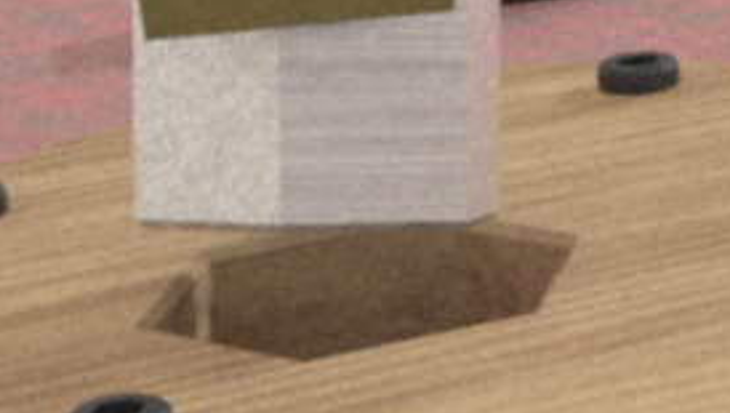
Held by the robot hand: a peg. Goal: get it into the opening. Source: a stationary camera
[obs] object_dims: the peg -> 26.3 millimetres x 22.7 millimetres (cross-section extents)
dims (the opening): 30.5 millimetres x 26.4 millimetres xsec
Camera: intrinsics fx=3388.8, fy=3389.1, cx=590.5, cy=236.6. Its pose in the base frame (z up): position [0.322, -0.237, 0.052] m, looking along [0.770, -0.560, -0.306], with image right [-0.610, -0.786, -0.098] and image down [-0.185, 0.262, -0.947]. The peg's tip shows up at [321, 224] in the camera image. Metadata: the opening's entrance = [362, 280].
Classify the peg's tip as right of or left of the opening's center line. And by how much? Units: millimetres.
Left, 2.3 mm
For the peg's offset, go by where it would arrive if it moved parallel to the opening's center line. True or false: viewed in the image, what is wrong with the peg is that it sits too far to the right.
False
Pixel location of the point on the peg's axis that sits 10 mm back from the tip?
[320, 78]
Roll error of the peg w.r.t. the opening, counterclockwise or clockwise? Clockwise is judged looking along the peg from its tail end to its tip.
Counterclockwise
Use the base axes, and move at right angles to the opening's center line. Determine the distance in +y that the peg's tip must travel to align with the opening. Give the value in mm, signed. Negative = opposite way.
-2.1
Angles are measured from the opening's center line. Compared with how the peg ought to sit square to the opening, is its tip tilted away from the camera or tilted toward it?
Toward it
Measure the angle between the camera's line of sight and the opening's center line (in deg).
71.9 deg
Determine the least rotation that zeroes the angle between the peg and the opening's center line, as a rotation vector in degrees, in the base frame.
[-13, -8, 0]
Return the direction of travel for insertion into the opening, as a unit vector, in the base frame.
[0.00, 0.00, -1.00]
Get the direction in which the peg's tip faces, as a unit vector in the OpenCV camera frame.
[0.00, 1.00, 0.05]
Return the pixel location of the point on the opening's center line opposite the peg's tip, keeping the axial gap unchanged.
[354, 219]
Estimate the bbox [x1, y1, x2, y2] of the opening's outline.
[154, 214, 564, 353]
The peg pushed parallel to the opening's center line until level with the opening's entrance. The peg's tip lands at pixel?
[329, 285]
